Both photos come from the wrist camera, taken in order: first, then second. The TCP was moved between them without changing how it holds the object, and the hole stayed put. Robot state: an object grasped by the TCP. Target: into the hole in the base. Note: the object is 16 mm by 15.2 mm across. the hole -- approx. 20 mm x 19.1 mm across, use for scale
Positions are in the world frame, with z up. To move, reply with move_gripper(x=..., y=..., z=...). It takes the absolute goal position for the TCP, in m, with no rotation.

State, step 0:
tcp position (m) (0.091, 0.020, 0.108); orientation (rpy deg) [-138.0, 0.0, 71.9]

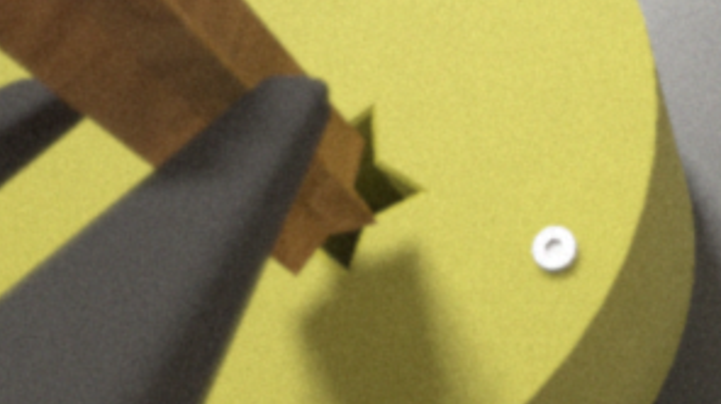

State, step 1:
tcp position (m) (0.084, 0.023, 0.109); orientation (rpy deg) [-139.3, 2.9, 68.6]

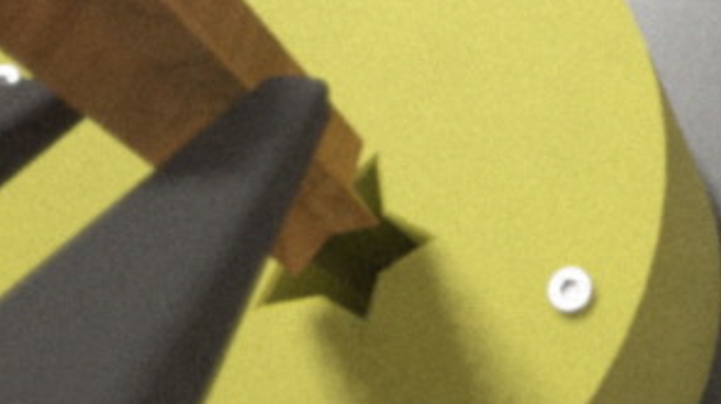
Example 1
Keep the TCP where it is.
move_gripper(x=0.084, y=0.023, z=0.109)
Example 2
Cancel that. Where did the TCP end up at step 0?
(0.091, 0.020, 0.108)
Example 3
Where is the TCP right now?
(0.084, 0.023, 0.109)
